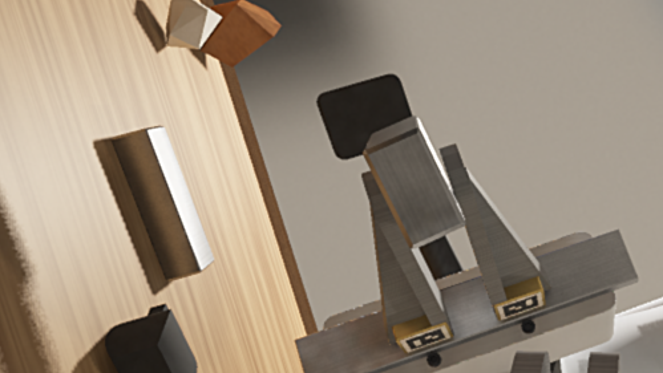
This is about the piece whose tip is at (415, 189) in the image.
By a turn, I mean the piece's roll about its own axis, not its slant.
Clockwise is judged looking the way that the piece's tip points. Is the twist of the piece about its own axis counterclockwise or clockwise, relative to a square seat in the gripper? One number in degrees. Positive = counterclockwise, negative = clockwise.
-6
